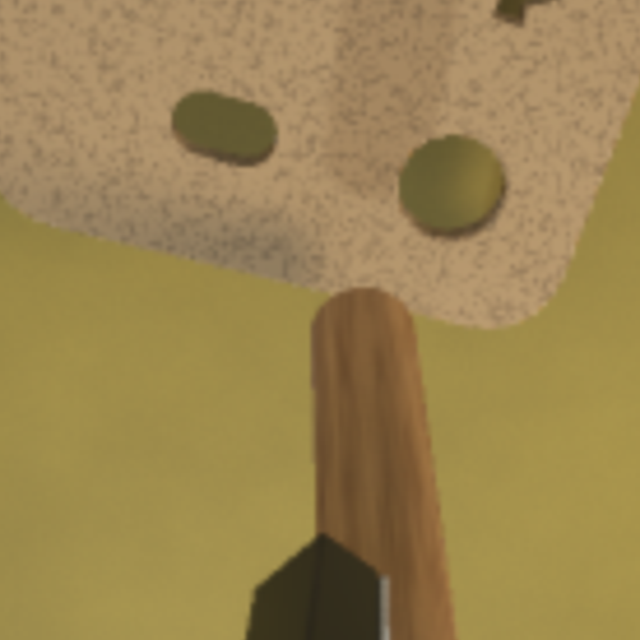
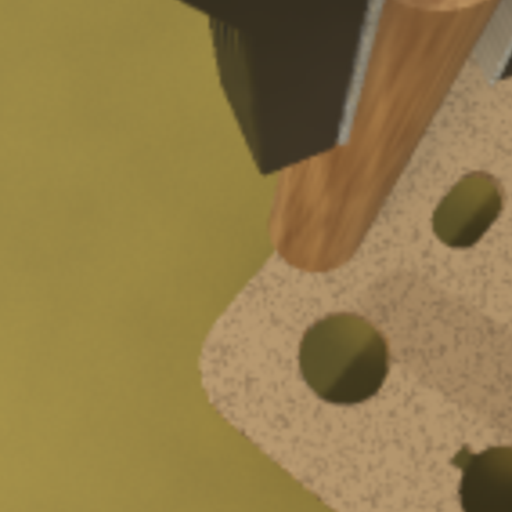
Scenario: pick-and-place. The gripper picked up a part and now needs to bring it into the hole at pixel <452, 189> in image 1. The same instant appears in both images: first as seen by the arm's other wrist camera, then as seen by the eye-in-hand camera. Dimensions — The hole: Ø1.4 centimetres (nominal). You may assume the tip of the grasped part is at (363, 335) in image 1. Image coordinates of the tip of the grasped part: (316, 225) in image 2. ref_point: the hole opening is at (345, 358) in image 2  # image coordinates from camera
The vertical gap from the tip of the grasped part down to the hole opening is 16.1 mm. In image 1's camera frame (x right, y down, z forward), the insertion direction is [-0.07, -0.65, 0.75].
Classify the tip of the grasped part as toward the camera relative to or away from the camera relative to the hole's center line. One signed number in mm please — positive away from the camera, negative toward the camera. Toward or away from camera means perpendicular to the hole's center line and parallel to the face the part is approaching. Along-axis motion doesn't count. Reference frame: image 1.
10.2

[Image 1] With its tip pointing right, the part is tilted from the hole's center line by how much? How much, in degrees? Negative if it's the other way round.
0

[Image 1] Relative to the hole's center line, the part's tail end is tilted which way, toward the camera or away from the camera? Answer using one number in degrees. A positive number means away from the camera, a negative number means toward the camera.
0
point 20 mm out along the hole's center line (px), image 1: (466, 259)
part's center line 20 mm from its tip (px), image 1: (370, 420)
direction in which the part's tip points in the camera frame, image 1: [-0.07, -0.65, 0.75]
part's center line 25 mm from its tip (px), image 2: (337, 171)
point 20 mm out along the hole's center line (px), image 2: (364, 336)
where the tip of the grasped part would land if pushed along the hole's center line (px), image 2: (305, 252)
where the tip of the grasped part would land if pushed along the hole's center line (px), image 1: (358, 275)
